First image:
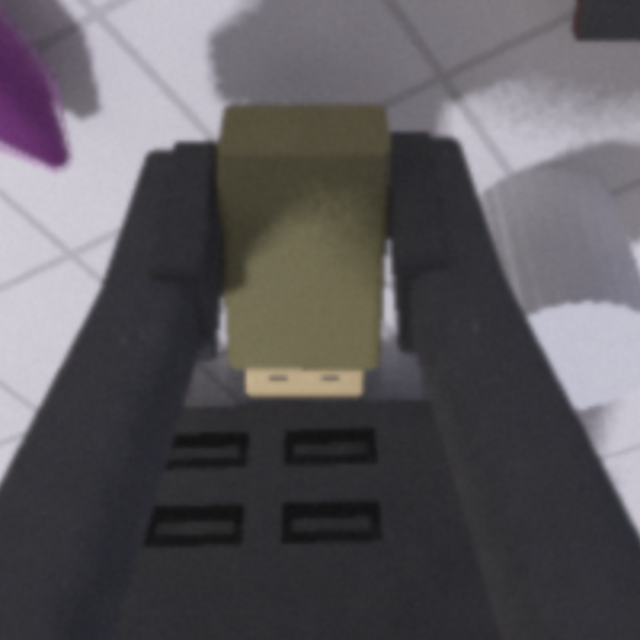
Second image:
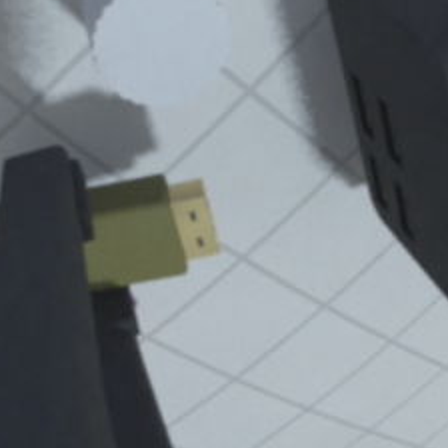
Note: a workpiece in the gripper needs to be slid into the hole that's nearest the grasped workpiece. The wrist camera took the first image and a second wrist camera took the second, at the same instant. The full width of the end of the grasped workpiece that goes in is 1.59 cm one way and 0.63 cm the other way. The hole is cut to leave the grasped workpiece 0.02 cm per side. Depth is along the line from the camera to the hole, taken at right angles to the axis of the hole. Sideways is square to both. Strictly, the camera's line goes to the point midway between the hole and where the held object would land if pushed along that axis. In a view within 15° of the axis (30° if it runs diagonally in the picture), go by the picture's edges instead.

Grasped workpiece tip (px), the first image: [304, 377]
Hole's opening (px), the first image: [331, 521]
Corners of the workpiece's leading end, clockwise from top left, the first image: [249, 359], [360, 359], [362, 395], [246, 395]
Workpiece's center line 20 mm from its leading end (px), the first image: [304, 266]
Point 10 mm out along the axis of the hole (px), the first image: [328, 488]
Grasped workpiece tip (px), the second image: [212, 216]
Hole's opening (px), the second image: [390, 133]
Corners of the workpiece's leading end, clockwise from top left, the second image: [202, 176], [217, 235], [221, 254], [205, 194]
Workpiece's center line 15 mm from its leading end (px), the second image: [136, 231]
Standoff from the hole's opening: 39.0 mm
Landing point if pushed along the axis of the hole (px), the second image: [391, 141]
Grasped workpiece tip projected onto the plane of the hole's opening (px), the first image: [319, 522]
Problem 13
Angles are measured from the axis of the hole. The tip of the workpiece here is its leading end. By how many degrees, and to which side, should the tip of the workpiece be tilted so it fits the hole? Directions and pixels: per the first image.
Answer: 4° to the right
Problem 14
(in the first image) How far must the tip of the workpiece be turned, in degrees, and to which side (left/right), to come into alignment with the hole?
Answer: 4 degrees, right
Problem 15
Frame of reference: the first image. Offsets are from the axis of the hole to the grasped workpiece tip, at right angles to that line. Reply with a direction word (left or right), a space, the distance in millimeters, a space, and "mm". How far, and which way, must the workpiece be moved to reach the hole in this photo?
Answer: right 1.9 mm
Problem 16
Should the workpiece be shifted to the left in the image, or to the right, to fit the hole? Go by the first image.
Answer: It should be shifted to the right.
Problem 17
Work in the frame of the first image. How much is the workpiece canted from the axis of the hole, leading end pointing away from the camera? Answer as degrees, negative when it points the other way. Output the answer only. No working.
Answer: -7
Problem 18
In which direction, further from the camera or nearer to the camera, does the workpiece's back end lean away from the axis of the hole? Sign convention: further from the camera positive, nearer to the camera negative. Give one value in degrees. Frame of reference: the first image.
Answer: 7
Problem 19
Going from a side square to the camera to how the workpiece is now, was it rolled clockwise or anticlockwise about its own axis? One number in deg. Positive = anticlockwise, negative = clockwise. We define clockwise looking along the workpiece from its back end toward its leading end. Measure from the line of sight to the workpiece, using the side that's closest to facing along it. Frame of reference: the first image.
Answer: -1
